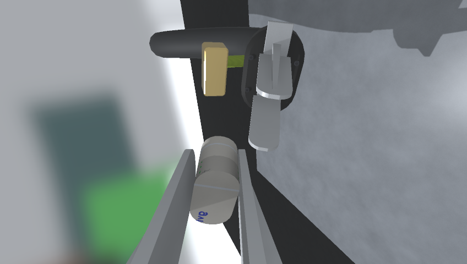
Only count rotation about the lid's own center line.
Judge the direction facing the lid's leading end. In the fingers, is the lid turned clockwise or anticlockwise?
Anticlockwise
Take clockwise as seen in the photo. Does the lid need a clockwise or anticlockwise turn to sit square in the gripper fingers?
Anticlockwise
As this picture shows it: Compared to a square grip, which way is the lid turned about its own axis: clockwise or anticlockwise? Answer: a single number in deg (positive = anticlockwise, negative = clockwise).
-11.4
